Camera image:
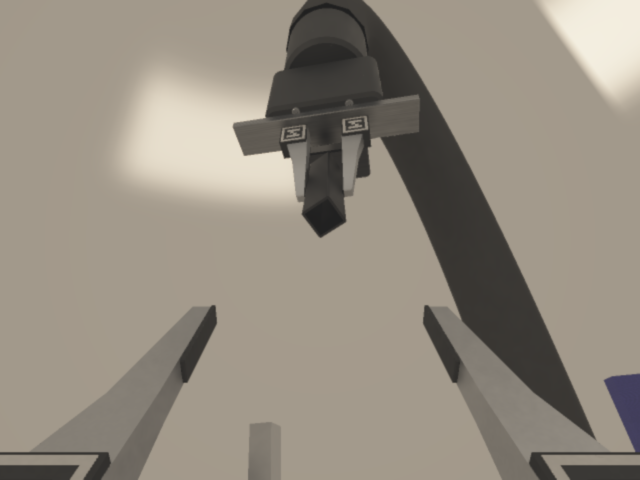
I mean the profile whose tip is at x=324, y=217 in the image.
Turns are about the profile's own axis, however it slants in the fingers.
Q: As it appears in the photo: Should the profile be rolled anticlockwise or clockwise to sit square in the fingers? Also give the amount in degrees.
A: Clockwise, 26 degrees
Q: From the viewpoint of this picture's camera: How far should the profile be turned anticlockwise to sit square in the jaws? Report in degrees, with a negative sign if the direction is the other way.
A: -26
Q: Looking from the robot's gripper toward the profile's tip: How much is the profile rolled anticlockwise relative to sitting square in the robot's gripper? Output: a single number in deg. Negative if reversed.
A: -26
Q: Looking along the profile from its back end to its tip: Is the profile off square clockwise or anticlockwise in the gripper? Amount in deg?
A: Clockwise, 26 degrees
